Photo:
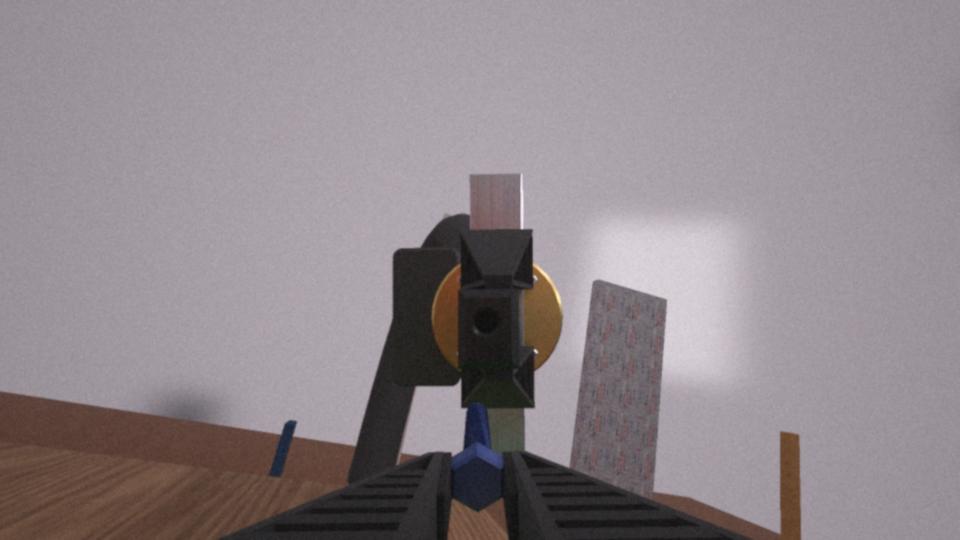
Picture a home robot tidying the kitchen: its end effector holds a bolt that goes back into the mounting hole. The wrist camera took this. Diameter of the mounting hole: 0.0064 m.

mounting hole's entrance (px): [486, 322]
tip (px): [476, 413]
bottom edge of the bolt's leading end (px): [476, 424]
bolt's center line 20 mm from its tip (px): [477, 443]
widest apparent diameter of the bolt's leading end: 22 px
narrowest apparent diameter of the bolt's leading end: 21 px
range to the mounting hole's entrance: 10.7 cm
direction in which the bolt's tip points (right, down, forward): [-0.01, 0.01, 1.00]

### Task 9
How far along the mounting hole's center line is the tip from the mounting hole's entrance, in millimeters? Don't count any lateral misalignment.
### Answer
Unclear from nearly end-on: about 0 to 2 mm. A side view would settle it.
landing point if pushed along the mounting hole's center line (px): [477, 413]
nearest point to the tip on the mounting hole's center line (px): [486, 322]

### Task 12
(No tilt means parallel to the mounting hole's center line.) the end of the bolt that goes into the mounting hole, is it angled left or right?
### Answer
left

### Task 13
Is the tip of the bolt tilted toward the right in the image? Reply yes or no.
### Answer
no

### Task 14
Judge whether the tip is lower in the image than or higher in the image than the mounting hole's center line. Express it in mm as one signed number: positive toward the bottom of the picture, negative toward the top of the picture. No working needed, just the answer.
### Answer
24

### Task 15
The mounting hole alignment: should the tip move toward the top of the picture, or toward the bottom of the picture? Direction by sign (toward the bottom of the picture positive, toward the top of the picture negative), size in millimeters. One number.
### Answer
-24

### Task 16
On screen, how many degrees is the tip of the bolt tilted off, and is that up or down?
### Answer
2°, up

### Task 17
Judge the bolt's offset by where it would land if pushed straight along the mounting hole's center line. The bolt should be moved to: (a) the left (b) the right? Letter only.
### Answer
b

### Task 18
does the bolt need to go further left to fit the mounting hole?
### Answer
no
